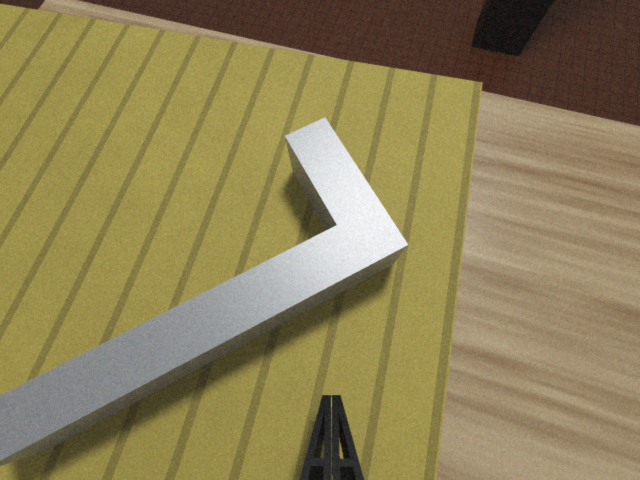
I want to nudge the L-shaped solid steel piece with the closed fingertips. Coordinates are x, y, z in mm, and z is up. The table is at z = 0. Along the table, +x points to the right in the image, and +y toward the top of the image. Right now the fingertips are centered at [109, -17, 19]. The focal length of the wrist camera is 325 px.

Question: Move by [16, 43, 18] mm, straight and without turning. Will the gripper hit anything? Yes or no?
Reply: No

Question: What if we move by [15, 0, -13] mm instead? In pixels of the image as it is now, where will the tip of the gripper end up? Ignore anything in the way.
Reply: [369, 400]
